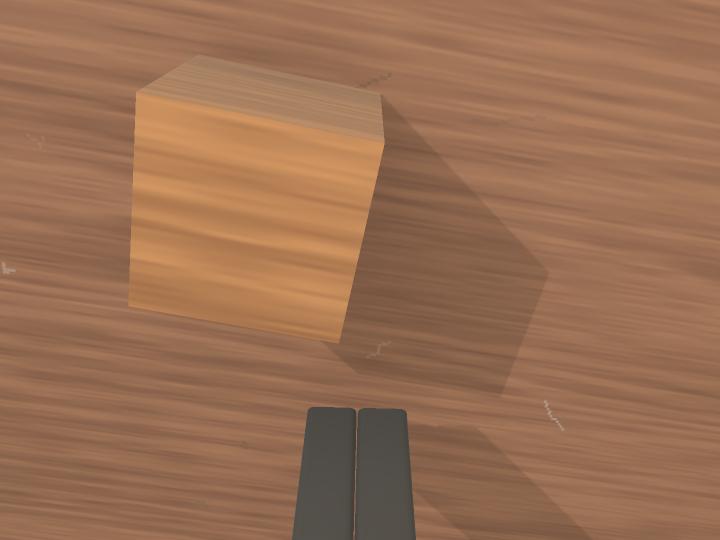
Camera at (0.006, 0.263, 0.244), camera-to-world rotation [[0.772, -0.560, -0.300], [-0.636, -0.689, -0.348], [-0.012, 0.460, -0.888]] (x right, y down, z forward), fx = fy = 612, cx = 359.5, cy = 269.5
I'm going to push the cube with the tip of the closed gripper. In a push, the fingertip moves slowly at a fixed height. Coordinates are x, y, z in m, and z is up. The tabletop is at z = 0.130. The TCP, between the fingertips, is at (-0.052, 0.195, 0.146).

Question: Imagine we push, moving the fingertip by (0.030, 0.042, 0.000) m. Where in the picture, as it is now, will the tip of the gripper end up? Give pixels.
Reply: (334, 196)

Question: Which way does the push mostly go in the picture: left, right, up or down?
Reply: up

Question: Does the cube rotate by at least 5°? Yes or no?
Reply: Yes
